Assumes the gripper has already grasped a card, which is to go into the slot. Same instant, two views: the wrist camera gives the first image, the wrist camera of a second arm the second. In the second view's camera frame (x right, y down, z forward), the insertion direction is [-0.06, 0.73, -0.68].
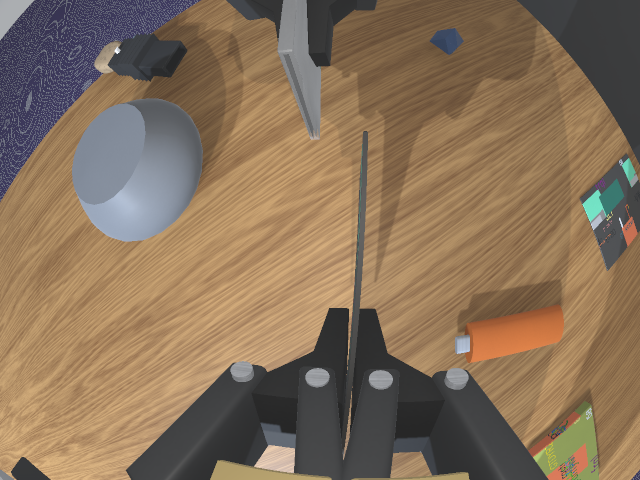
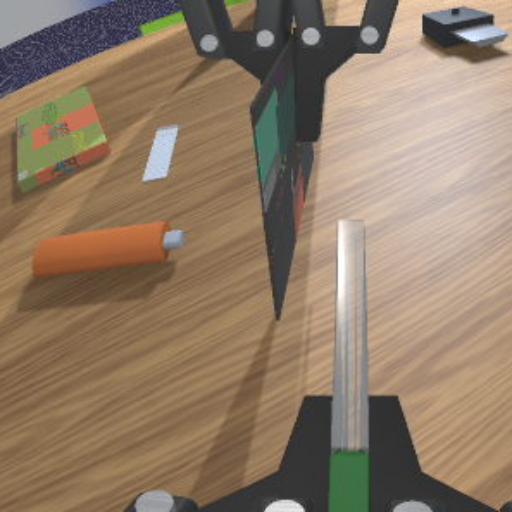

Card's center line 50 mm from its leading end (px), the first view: [351, 343]
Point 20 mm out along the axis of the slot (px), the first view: [302, 164]
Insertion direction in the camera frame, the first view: [0.02, -1.00, 0.05]
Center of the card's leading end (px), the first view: [362, 162]
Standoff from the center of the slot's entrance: 22 mm
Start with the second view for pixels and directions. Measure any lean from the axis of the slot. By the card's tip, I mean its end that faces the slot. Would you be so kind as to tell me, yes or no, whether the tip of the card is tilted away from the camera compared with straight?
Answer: No
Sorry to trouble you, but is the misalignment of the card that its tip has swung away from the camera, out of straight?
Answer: No
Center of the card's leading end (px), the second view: [265, 229]
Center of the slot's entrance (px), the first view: [304, 106]
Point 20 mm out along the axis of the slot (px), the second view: [351, 261]
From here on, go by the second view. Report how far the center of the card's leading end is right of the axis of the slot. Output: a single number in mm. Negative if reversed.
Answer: -18
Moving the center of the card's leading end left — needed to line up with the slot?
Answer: No
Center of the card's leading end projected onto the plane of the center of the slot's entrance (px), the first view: [360, 92]
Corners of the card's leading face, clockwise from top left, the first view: [362, 133], [367, 133], [362, 177], [359, 177]
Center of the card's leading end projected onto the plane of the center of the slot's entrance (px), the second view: [251, 311]
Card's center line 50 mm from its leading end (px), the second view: [296, 131]
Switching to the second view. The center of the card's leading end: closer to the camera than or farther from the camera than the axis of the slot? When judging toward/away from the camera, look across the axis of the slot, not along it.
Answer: Closer
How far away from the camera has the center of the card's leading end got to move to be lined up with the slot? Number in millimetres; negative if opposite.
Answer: 5
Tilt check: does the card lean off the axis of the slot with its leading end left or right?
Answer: Left
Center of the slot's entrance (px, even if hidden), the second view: [351, 337]
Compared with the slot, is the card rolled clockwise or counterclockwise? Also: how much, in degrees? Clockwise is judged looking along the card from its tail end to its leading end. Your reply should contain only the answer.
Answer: 0°
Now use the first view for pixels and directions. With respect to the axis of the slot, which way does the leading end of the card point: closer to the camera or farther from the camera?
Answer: Closer
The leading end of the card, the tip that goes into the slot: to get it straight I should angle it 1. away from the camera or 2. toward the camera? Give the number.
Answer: 1
